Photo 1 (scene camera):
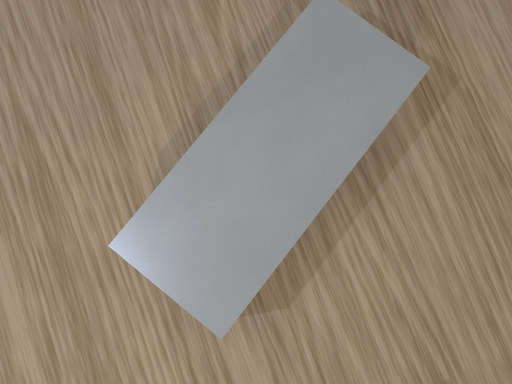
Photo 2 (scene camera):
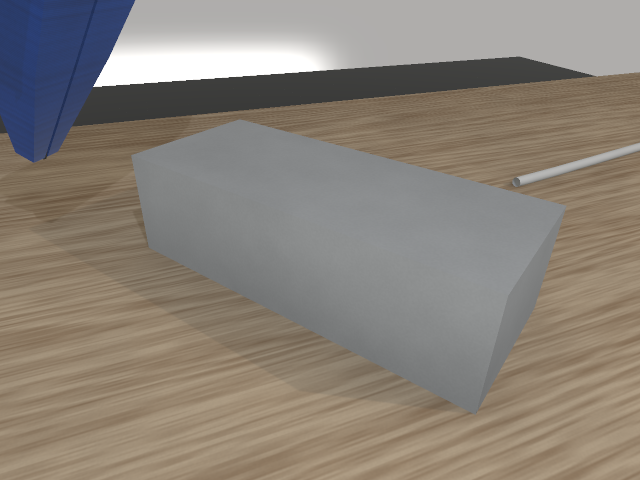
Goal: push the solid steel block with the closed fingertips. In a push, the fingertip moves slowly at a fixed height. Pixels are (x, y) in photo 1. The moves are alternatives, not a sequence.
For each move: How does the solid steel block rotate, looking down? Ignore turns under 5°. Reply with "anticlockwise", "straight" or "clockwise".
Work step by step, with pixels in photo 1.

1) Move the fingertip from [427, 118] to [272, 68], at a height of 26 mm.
Center of mass: [272, 163]
Looking along the push, its line passes 46 mm right of the center of mass.
Pushing on the right turns it counterclockwise.
Answer: anticlockwise

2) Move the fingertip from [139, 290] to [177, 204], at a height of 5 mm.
Center of mass: [272, 163]
Looking along the push, its line passes 39 mm left of the center of mass.
Pushing on the left turns it clockwise.
Answer: clockwise
